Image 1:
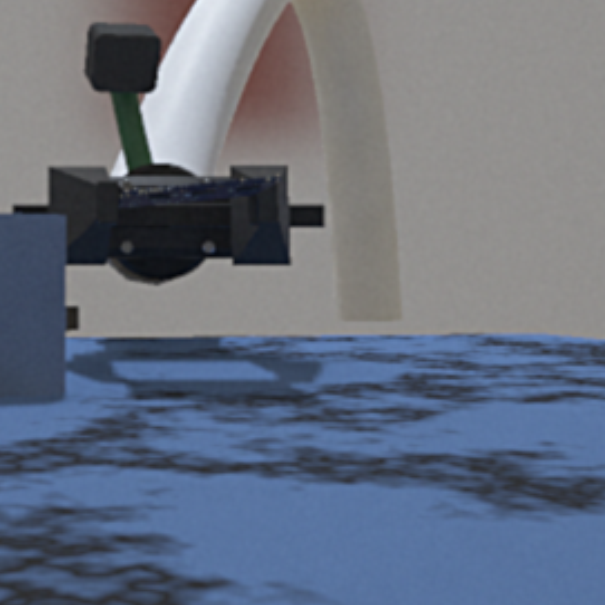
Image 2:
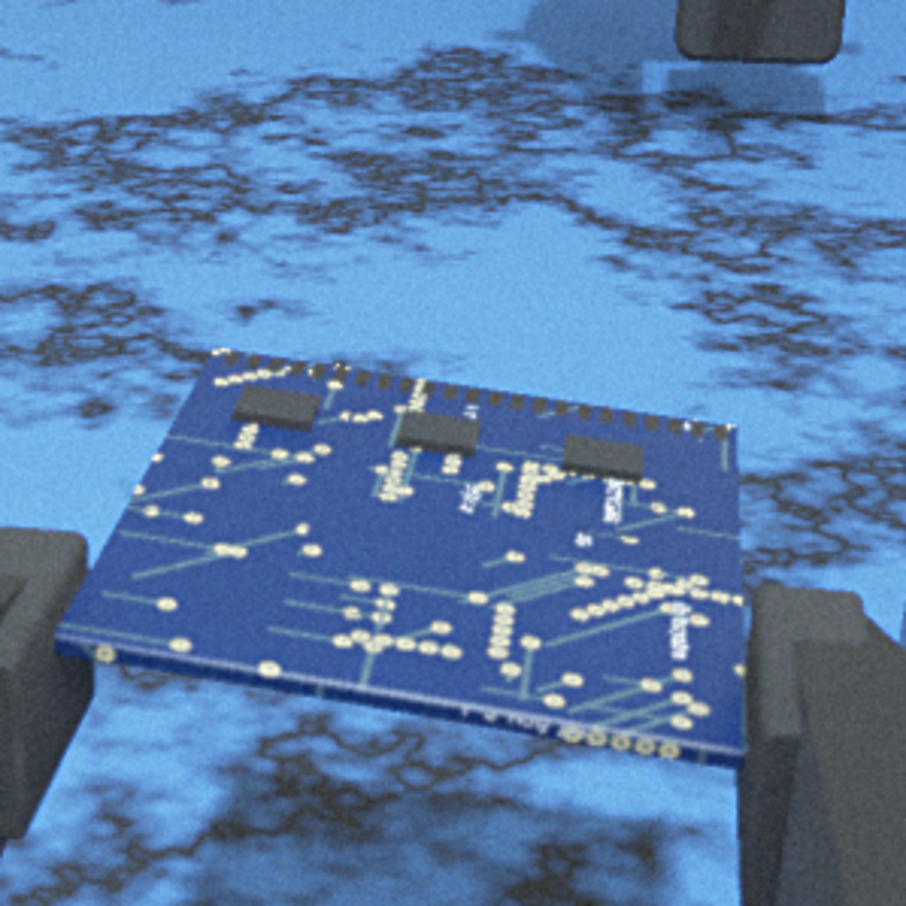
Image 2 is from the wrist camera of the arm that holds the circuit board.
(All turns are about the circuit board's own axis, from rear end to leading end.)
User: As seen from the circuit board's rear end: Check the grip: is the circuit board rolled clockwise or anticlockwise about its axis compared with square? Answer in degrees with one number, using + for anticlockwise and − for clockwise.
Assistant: -5

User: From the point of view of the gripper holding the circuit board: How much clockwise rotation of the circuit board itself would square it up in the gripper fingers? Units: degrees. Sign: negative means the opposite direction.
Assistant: -5

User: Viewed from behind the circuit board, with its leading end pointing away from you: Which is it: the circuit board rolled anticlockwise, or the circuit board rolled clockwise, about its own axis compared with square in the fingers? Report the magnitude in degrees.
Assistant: clockwise, 5°
